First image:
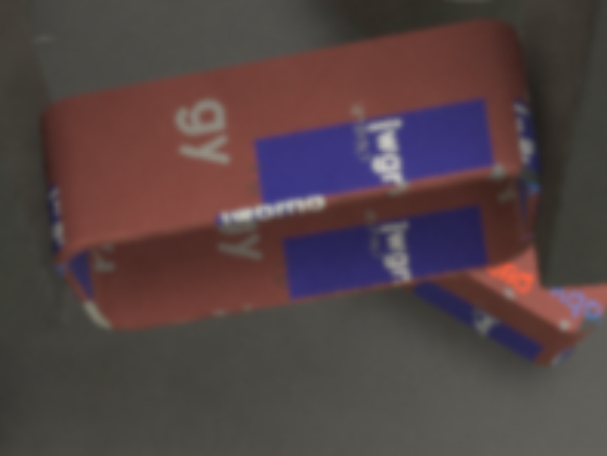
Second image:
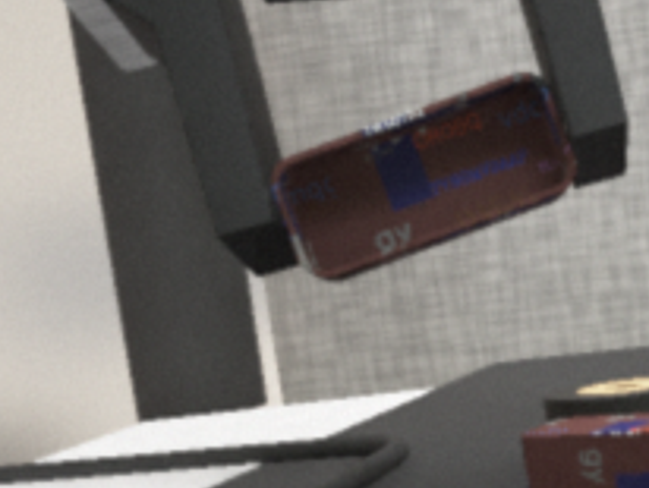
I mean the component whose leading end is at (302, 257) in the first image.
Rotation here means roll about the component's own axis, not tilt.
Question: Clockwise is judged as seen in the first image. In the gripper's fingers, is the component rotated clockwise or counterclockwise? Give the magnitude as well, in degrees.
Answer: Counterclockwise, 4.9°
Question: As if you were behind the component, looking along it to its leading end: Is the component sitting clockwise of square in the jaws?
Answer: Yes
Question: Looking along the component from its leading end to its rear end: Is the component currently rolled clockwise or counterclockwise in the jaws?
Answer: Counterclockwise
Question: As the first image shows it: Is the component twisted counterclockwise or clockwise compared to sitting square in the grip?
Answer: Counterclockwise
